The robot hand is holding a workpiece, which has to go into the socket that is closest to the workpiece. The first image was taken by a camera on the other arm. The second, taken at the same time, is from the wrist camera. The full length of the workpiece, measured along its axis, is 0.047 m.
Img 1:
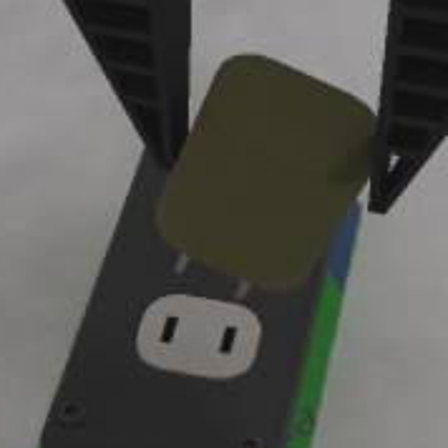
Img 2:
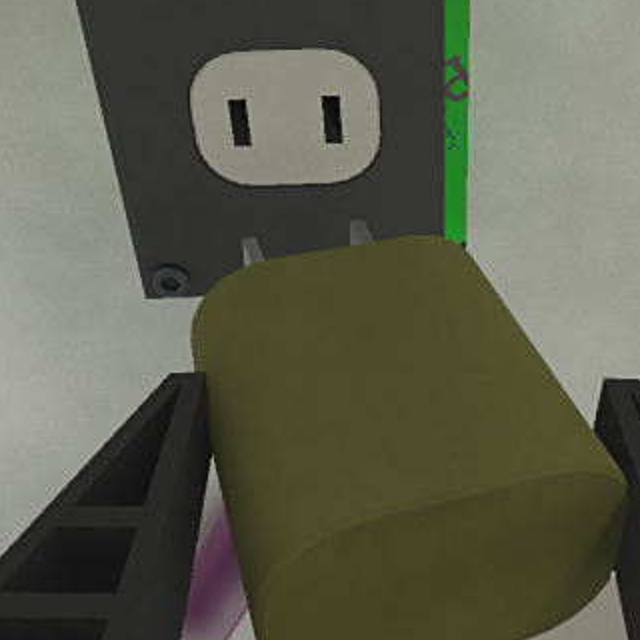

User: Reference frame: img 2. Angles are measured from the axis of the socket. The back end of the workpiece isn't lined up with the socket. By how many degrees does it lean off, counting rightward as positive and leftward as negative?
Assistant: +18°
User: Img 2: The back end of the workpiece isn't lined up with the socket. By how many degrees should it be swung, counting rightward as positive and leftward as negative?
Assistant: -18°
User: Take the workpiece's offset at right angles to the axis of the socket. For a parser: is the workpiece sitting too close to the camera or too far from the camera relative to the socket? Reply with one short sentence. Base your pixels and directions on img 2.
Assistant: It is too far from the camera.
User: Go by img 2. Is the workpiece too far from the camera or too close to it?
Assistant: Too far from the camera, by 3 mm.
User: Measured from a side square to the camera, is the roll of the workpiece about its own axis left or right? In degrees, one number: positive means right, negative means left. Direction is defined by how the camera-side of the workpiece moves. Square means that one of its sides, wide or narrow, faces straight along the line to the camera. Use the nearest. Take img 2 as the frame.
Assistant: 18
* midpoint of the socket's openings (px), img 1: (198, 334)
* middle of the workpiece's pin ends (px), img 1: (211, 275)
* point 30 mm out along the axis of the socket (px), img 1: (197, 239)
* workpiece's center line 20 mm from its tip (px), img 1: (244, 214)
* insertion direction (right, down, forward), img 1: [0.03, 0.61, 0.80]
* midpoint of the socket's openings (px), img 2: (286, 121)
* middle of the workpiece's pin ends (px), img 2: (303, 249)
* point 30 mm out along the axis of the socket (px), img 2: (263, 246)
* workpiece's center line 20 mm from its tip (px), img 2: (352, 359)
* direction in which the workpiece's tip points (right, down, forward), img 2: [-0.31, -0.55, 0.78]
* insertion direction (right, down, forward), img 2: [0.00, -0.57, 0.82]
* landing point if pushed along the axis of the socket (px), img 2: (316, 146)
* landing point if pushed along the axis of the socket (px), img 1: (211, 353)
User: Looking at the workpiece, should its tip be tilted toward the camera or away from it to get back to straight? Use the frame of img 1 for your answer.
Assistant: toward
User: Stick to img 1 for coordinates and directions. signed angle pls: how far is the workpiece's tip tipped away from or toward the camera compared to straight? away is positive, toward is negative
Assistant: +5°
